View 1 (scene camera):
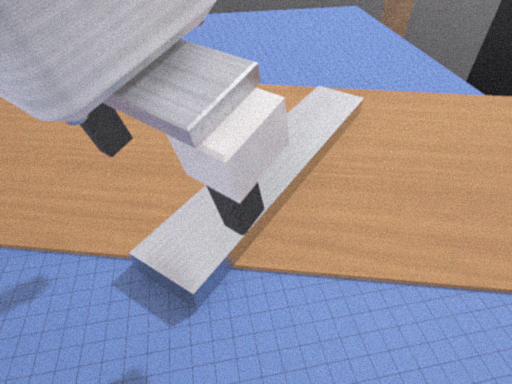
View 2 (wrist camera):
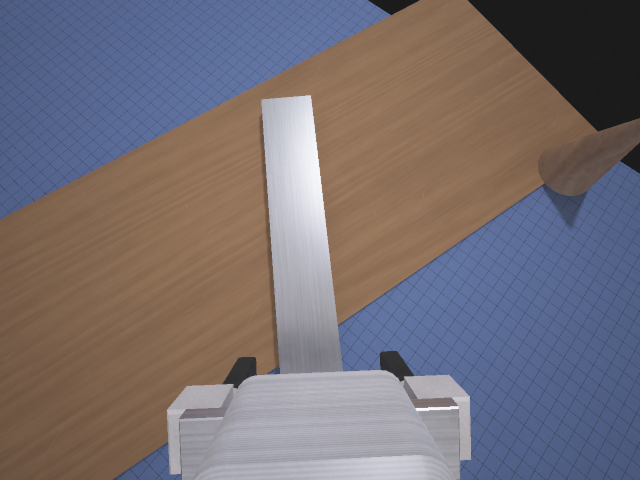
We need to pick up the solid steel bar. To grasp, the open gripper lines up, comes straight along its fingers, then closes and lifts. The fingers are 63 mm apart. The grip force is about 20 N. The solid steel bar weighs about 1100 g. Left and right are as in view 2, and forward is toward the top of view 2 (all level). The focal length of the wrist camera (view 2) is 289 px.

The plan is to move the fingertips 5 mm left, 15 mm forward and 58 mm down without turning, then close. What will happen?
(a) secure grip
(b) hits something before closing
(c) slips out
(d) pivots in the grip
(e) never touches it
d
